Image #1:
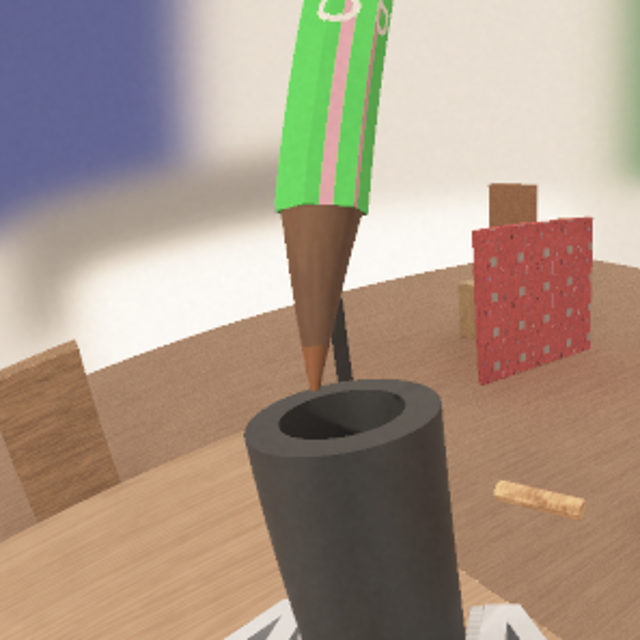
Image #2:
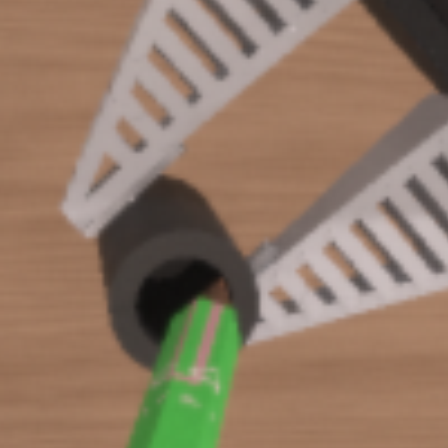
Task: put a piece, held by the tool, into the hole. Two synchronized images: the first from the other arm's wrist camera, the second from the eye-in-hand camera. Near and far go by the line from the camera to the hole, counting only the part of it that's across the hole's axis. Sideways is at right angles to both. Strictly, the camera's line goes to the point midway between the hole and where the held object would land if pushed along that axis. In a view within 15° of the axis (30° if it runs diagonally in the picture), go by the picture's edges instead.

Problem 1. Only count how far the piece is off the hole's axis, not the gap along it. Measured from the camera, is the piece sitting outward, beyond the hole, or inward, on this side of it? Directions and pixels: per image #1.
Inward

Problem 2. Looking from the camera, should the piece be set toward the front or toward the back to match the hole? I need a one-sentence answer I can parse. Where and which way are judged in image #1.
It should be set toward the back.

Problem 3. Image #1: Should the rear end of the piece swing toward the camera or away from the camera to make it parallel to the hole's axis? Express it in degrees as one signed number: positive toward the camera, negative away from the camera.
12.1

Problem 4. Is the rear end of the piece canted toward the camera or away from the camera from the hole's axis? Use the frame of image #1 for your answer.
away

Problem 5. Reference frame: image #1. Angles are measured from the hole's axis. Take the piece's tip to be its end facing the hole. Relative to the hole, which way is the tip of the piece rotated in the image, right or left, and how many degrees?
Left, 9.0 degrees
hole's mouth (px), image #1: x=341, y=412
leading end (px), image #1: x=315, y=390
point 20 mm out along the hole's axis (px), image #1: x=319, y=225
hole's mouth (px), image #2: x=184, y=304
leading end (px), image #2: x=221, y=282
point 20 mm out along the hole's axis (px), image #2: x=199, y=344
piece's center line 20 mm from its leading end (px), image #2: x=203, y=339
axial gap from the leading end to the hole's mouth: 4.8 mm
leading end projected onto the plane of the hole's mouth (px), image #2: x=216, y=274
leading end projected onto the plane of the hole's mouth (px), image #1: x=322, y=436
